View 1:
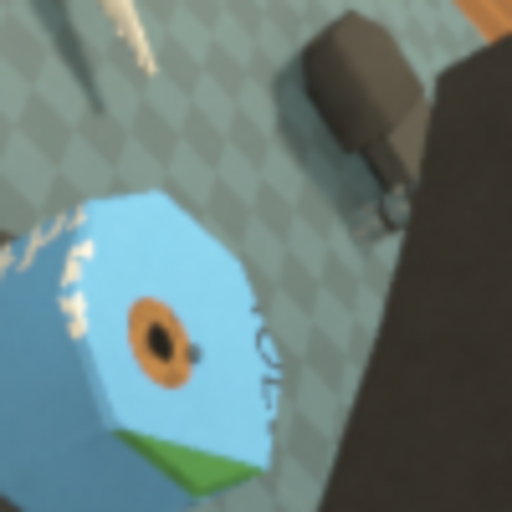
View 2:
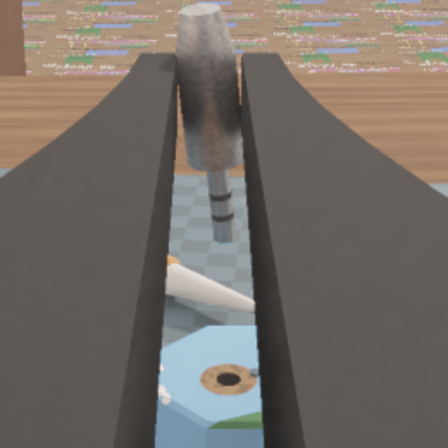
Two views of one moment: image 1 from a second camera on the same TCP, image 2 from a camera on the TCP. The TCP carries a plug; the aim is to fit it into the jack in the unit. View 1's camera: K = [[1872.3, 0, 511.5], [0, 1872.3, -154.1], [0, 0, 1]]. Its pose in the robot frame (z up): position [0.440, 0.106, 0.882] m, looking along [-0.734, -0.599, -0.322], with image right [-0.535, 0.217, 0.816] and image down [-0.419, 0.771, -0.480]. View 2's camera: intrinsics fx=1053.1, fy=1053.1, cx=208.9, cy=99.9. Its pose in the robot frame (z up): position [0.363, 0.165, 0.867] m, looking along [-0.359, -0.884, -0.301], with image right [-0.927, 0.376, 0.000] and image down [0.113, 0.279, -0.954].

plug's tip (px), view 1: (357, 234)
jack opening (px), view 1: (160, 342)
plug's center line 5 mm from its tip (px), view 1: (396, 211)
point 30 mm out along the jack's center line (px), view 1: (406, 214)
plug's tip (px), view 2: (225, 240)
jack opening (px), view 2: (228, 379)
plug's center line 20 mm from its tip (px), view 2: (212, 122)
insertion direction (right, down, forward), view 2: [0.00, 0.95, 0.30]
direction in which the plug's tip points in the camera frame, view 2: [0.10, 0.93, 0.37]
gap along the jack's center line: 24.7 mm
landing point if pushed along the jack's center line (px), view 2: (224, 379)
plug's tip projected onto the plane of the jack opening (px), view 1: (155, 339)

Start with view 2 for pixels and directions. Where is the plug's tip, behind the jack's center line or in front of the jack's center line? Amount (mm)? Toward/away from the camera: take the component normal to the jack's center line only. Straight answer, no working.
0.0 mm

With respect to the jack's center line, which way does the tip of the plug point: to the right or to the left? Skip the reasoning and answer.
right

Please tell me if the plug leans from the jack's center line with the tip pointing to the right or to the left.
right

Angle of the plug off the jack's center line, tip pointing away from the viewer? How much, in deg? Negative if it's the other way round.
4

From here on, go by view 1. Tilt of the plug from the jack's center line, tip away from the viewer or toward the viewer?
away
